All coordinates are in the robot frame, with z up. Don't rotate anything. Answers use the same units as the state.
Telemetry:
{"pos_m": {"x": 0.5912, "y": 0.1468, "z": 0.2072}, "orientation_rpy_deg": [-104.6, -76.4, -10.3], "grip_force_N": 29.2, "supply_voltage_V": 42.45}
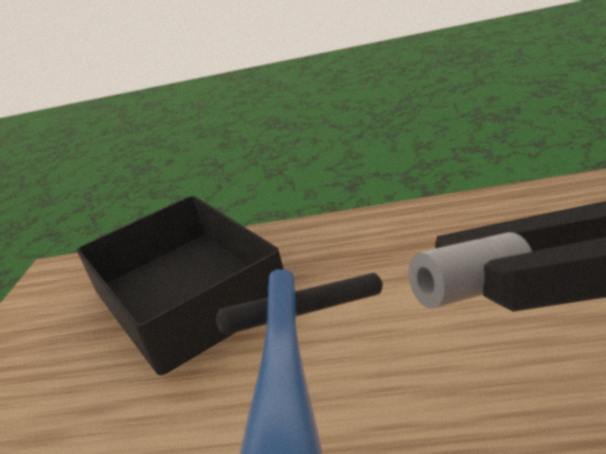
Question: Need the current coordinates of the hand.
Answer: {"x": 0.5912, "y": 0.1468, "z": 0.2072}
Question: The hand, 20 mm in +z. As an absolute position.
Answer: {"x": 0.5912, "y": 0.1468, "z": 0.2272}
